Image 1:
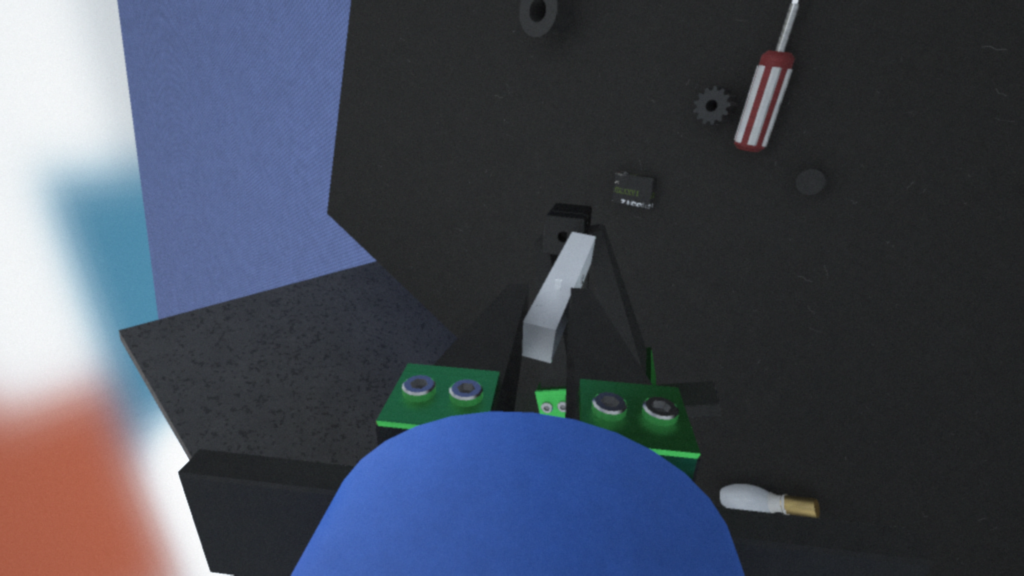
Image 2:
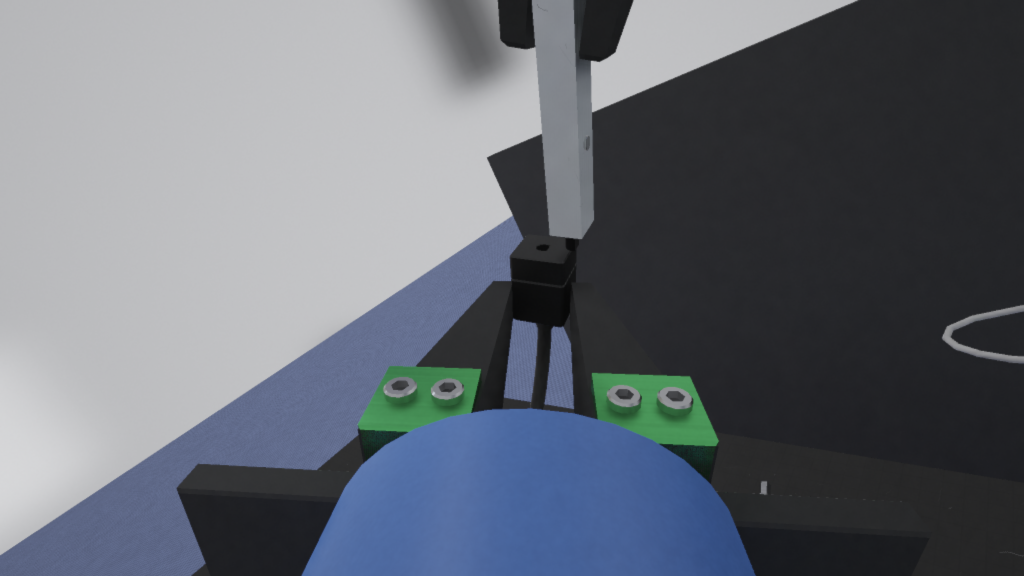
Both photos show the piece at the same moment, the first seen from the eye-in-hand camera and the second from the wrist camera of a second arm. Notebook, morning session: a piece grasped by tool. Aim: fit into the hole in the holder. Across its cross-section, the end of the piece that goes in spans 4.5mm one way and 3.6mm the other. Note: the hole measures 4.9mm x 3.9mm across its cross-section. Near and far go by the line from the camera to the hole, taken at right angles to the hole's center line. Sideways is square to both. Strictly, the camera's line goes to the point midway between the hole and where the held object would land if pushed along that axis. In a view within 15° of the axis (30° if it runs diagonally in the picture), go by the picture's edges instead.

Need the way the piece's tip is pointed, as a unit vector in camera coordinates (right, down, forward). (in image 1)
[0.31, -0.46, 0.83]
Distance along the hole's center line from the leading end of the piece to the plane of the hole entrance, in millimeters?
1 mm
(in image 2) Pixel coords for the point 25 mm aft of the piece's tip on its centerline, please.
(569, 170)
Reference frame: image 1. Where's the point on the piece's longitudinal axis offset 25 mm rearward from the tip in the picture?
(572, 266)
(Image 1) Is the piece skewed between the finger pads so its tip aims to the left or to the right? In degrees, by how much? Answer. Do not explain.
11.5° right
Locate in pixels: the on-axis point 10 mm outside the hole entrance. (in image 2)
(543, 217)
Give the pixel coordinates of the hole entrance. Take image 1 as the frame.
(563, 237)
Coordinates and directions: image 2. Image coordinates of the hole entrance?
(543, 247)
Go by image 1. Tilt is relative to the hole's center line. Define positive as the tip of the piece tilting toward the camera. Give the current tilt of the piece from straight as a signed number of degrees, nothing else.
5.9
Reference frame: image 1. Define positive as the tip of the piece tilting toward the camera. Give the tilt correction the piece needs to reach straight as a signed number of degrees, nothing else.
-5.9
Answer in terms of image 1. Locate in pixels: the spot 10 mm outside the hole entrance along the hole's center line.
(558, 244)
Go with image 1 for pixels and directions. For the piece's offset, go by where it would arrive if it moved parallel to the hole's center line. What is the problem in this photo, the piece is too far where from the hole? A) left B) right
B
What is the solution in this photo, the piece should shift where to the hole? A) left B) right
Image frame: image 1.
A
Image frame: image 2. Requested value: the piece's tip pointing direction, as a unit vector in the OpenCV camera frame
[0.11, 0.83, 0.55]
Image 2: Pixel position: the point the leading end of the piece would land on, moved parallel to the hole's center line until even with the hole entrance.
(573, 250)
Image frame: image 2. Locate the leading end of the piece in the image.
(573, 247)
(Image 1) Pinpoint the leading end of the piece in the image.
(584, 240)
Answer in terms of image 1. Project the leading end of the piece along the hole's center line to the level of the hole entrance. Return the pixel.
(585, 240)
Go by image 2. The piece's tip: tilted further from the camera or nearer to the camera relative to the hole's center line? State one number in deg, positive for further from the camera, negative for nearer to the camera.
4.8
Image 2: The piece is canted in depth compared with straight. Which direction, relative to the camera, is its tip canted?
Away from the camera
